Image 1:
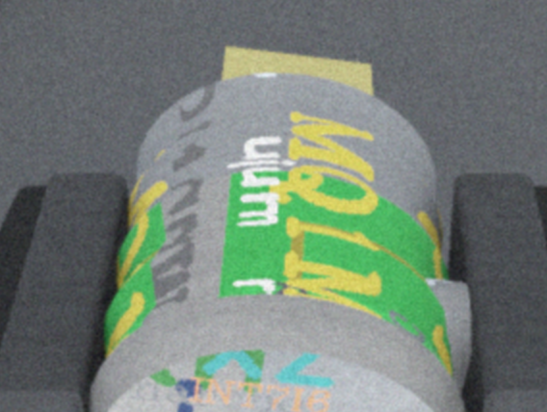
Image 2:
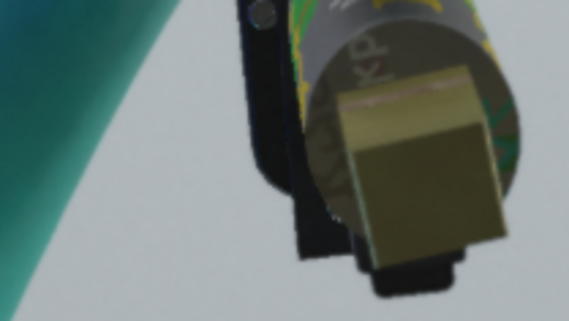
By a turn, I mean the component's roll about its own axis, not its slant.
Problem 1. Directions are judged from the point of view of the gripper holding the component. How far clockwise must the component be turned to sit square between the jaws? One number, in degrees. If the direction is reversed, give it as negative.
-8
